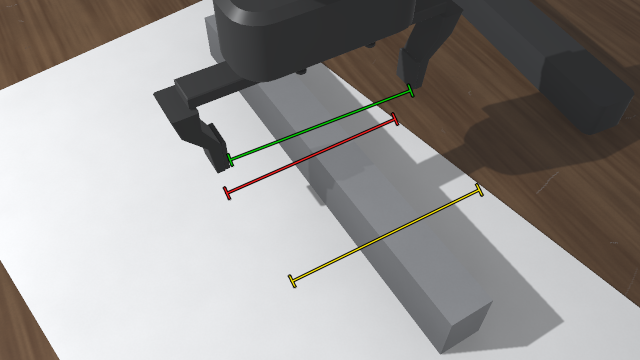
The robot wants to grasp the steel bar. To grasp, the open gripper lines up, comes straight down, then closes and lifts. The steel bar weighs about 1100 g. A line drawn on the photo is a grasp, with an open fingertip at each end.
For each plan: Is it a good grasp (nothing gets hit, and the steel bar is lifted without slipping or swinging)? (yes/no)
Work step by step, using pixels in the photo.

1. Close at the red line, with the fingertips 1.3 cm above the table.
Open fingertips: [227, 193] and [395, 119]
Way in: clear.
The fingers overlap it by 1.6 cm from their tips.
Width at the pads: 2.1 cm
Once gripped, the pads press on it head-on.
Weight: about 1100 g
Center of mass: [320, 149], 0.0 cm horizontally from the middle of where it's gripped
The pads can hold that.
Answer: yes
